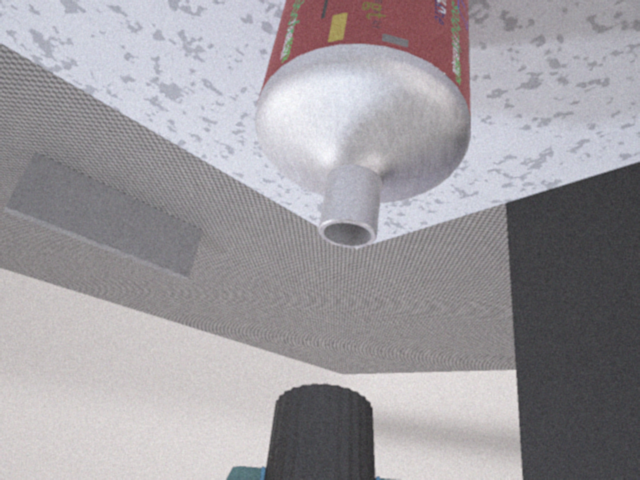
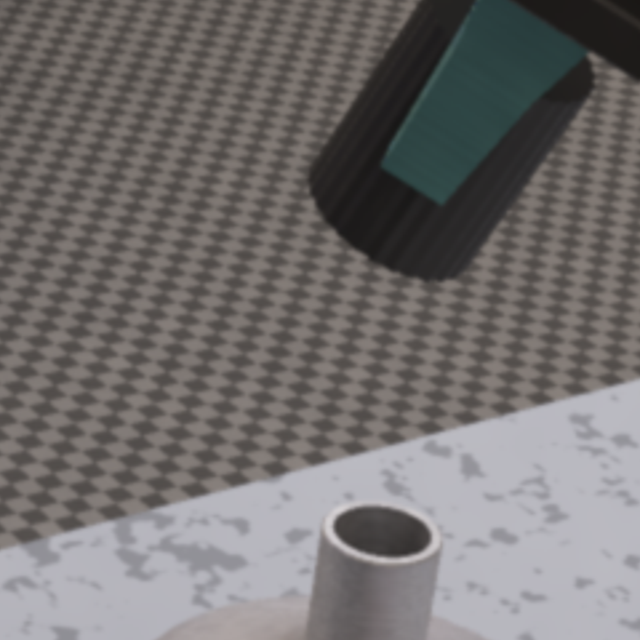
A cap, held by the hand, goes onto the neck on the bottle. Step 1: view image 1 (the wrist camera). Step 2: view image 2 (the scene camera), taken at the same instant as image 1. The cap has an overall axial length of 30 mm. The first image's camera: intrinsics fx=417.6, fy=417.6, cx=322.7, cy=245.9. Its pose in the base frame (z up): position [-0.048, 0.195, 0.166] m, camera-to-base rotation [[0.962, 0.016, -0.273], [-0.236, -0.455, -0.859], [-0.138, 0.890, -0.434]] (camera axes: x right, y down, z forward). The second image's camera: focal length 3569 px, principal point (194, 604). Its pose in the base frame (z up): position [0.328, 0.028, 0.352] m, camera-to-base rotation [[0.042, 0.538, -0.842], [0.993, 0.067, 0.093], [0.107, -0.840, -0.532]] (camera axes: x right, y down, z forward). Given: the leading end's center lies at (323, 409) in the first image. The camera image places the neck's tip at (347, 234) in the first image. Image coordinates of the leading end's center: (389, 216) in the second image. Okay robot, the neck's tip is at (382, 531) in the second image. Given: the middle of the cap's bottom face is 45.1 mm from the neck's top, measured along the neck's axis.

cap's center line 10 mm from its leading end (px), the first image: (321, 452)
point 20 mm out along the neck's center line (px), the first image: (338, 303)
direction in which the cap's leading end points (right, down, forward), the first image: [0.05, -0.66, 0.75]
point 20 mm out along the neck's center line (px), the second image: (403, 399)
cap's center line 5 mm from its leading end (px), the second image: (409, 187)
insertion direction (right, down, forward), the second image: [-0.11, 0.84, 0.53]
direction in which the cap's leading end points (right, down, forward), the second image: [-0.46, 0.66, 0.59]
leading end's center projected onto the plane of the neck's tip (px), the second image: (343, 522)
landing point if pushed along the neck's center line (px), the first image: (345, 243)

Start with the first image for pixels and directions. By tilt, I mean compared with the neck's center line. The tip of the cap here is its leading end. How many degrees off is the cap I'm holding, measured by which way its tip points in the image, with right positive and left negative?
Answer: -4°

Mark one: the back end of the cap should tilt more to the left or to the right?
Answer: left

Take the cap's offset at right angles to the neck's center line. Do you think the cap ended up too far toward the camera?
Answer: No

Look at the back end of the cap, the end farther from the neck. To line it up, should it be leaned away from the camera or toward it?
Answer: Away
